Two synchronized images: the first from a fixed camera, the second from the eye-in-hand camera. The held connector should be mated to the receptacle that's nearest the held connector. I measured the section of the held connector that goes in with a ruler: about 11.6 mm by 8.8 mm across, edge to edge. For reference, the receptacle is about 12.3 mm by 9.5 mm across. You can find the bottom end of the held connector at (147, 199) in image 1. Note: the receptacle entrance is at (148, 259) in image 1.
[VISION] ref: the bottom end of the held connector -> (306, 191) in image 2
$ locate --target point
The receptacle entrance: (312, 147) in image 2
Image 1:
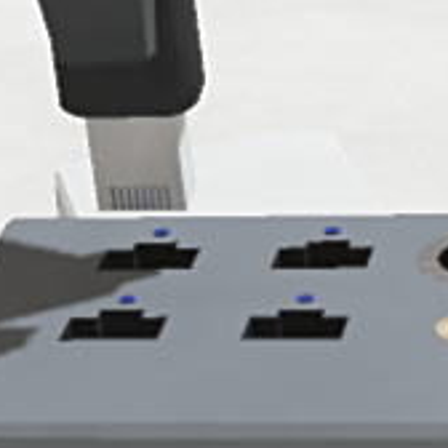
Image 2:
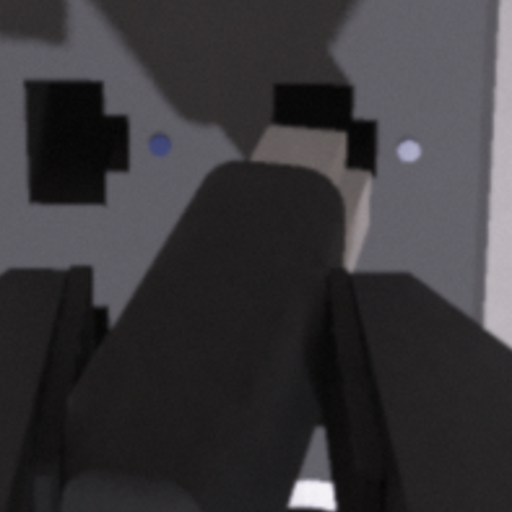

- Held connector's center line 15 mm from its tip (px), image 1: (133, 96)
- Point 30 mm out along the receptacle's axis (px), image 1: (128, 35)
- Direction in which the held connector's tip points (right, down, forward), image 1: [0.12, 0.92, 0.37]
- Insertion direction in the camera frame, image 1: [0.09, 0.98, 0.20]
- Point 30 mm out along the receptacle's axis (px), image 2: (314, 302)
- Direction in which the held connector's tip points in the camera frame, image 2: [0.24, -0.27, 0.93]
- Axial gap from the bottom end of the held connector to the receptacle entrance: 8.3 mm
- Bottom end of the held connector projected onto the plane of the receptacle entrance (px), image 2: (306, 154)
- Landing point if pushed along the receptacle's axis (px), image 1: (153, 260)

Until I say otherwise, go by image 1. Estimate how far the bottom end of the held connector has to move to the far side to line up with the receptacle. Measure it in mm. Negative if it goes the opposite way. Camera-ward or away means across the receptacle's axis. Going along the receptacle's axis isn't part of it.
0.7

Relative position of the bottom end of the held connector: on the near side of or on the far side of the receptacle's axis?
Near side

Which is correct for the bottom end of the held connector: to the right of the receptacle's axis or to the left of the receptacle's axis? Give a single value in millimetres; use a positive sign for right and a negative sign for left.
0.5

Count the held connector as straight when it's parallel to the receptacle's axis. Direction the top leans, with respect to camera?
Toward the camera.

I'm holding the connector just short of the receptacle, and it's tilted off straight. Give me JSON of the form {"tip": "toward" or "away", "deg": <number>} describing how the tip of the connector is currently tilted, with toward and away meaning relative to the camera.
{"tip": "away", "deg": 10}
